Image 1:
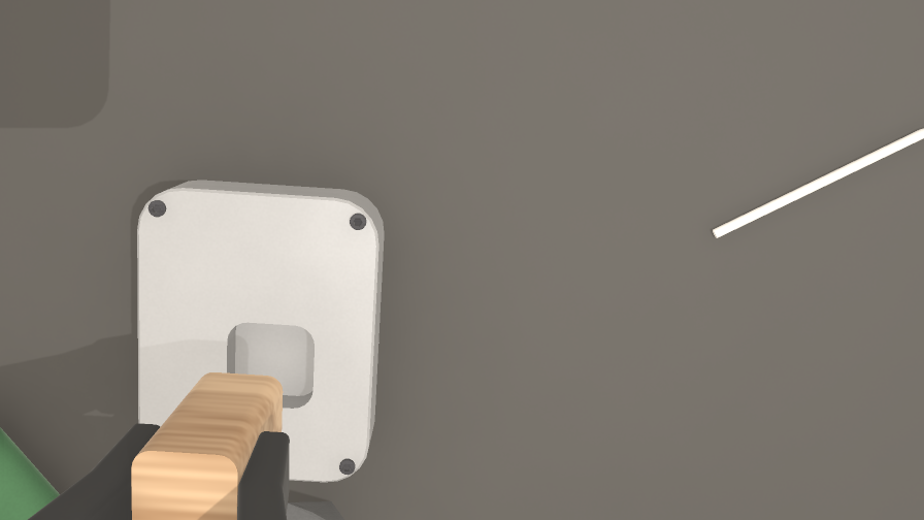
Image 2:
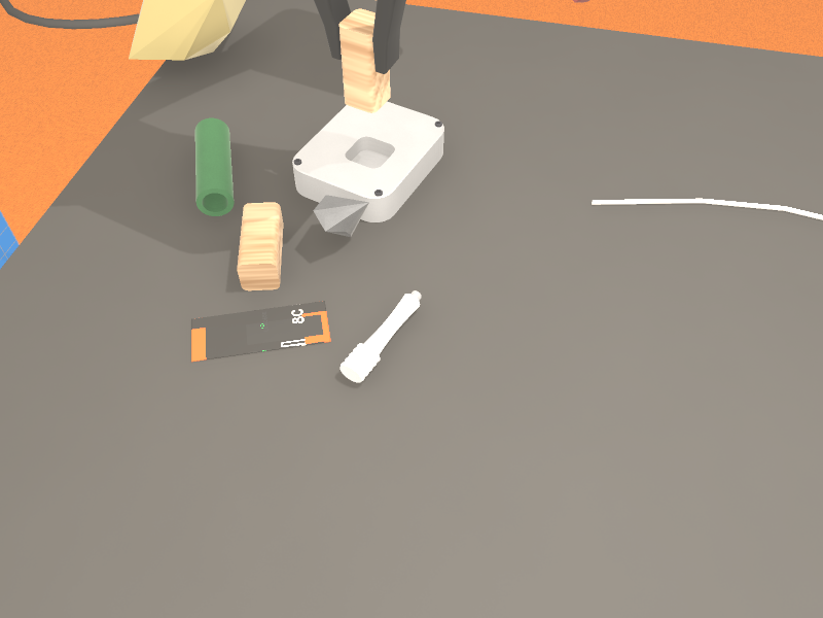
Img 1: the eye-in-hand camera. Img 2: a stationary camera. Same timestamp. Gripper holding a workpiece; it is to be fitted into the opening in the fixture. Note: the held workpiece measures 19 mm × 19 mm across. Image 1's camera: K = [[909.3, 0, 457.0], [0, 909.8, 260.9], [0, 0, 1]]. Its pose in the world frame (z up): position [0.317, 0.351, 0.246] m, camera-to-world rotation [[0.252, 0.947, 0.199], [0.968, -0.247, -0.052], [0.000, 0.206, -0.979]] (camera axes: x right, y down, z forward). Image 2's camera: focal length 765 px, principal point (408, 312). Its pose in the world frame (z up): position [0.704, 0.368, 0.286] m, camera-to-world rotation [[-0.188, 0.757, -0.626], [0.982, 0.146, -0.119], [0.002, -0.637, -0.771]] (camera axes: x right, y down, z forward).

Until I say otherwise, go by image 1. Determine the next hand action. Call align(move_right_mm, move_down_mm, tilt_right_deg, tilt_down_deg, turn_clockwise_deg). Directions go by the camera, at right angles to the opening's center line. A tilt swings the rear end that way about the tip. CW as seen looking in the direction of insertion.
align(0.0, 0.0, 0, 0, 0)
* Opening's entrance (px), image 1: (270, 365)
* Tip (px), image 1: (240, 413)
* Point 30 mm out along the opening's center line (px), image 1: (244, 407)
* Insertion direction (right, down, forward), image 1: [0.00, -0.21, 0.98]
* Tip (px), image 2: (367, 99)
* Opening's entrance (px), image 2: (370, 152)
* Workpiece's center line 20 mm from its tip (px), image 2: (366, 64)
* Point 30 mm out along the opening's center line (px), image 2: (367, 105)
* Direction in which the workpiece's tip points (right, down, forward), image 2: [0.00, 0.64, 0.77]
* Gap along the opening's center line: 33.9 mm
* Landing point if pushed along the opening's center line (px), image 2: (370, 152)
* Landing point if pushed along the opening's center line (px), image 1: (270, 365)
